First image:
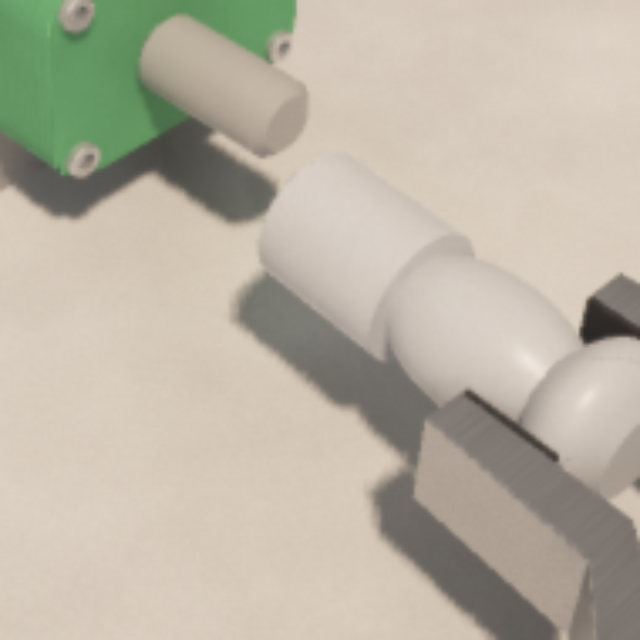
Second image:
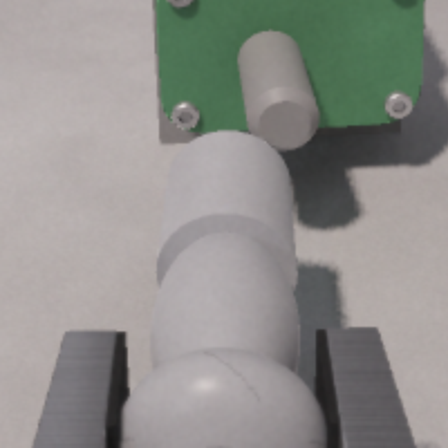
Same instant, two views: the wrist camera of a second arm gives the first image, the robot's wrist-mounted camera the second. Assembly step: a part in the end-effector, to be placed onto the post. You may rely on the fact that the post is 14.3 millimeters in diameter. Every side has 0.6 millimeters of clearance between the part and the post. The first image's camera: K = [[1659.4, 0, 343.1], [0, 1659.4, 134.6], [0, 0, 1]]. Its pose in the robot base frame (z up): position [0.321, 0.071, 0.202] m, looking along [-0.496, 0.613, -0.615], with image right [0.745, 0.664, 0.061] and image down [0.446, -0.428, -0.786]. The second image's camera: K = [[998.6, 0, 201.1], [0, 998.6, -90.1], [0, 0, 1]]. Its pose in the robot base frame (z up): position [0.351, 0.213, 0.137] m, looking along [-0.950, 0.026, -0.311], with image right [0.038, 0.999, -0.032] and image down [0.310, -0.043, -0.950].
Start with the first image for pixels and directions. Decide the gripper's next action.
Tilt the part's tail end 4° toward the top of the picture and 3° to the far side, pivoting on its leading end. Move the part 10.2 mm toward the top of the picture and 6.7 mm to the far side. Then guide it straight on.
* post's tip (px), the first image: (287, 124)
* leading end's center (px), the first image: (310, 214)
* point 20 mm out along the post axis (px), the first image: (380, 180)
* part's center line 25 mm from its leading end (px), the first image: (425, 300)
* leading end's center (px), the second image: (228, 183)
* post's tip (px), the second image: (284, 124)
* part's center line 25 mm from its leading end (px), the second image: (226, 276)
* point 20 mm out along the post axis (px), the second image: (297, 182)
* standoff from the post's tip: 16.2 mm
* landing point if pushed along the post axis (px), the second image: (223, 136)
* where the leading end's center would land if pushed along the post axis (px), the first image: (235, 166)

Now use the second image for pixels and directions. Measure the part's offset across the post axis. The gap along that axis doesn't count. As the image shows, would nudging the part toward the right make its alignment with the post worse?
No

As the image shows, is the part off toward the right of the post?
No
